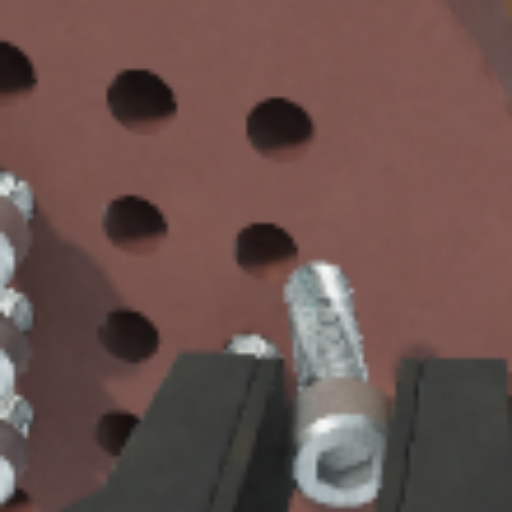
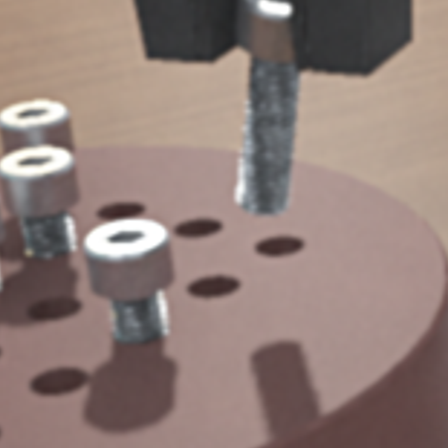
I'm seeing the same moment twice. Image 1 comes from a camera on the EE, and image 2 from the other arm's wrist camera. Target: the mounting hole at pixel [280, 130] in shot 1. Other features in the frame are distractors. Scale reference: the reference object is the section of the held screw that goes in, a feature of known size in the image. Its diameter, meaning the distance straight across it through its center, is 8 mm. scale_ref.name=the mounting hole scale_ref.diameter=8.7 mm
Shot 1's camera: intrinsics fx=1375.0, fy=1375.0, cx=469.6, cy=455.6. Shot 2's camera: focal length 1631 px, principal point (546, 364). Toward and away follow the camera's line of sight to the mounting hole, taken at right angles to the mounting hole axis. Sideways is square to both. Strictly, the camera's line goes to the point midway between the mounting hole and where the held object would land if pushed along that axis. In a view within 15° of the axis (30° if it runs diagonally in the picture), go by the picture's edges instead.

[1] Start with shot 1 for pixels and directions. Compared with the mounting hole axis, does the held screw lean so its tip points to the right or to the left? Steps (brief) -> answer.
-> Tip at (317, 288)
30 mm back along its center line: (342, 438)
If it were straight, that would be at (277, 428)
The difference has a component of 64.5 px to the right
At about 9.45 px/mm, that's 64.5 / 9.45 = 6.8 mm
Its back end leans asin(6.8 / 30) = 13° that way, so its tip points to the left
Answer: Left
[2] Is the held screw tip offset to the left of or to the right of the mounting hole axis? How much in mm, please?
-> Right, 10.6 mm
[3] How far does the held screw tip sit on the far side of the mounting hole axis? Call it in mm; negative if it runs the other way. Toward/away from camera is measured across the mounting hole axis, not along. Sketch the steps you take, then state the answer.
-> Shot 1: tip at (317, 288), mounting hole at (280, 130)
Shot 2: tip at (263, 205), mounting hole at (279, 246)
Let g be the gap along the axis, d the offset away from shot 1's camera, and s the offset to the right in shot 1
s ≈ 10.6 mm
In shot 1 it looks 15.7 mm out along the axis: 0.43 g + 0.9 d - 0.06 s = 15.7
In shot 2 it looks 6.6 mm out along the axis: 0.92 g - 0.26 d - 0.3 s = 6.6
Solving: g = 13.9 mm, d = 11.5 mm
Answer: 11.5
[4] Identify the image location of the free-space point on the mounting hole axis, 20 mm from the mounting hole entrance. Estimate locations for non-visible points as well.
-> (251, 201)
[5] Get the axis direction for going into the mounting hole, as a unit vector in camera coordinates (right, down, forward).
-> [0.05, -0.59, 0.80]
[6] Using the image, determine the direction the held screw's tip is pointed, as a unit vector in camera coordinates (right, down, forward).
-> [-0.17, -0.63, 0.76]
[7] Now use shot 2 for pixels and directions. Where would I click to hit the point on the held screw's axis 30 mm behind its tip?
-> (279, 27)
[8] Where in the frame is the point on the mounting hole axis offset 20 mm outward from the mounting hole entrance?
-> (267, 133)
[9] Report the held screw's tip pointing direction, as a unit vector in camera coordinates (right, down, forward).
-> [-0.18, 0.80, 0.57]
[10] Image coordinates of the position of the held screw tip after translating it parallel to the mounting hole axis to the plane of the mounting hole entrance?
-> (272, 286)
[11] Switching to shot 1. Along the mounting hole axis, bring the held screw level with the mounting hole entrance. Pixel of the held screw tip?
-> (332, 235)
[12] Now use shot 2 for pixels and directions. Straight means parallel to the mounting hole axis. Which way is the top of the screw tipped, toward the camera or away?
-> toward
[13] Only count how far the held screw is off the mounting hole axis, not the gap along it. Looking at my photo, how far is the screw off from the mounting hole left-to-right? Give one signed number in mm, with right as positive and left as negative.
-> -1.8 mm
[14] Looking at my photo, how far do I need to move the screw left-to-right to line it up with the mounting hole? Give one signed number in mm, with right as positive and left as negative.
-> +1.8 mm
